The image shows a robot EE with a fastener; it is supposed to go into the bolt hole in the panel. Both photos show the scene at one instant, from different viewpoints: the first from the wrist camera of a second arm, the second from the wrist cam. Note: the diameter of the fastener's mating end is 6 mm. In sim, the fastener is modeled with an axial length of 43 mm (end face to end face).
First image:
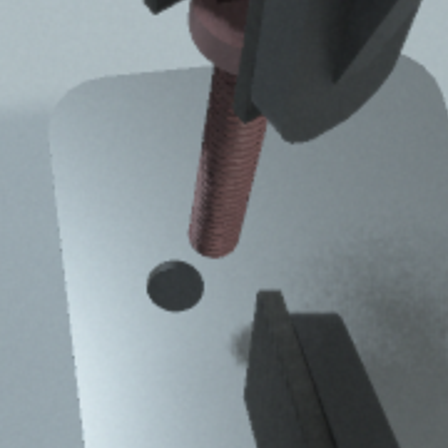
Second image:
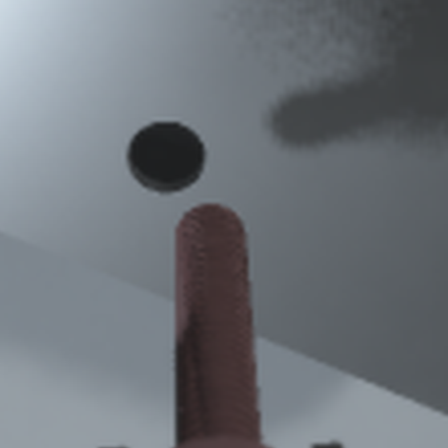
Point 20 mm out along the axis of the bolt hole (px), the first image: [183, 207]
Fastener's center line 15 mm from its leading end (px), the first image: [226, 168]

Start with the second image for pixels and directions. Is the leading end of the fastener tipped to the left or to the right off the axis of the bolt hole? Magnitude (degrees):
1.4° left
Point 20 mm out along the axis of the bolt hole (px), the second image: [157, 253]
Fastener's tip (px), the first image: [213, 236]
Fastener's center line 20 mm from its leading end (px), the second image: [214, 355]
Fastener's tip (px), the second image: [210, 233]
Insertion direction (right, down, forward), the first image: [0.01, 0.41, 0.91]

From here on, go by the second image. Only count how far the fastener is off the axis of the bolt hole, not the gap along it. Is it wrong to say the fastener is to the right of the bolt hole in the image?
No

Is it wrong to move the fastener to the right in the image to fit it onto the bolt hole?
Yes
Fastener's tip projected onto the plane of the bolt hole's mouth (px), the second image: [212, 145]
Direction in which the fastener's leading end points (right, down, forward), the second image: [-0.08, -0.59, 0.80]

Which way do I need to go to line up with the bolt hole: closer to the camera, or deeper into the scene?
Deeper into the scene.

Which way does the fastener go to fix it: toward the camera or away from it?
Away from the camera, 1.5 mm.
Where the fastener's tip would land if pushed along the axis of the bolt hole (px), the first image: [202, 307]
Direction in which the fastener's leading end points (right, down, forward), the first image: [0.00, 0.39, 0.92]
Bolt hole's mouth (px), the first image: [175, 285]
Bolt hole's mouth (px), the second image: [166, 157]
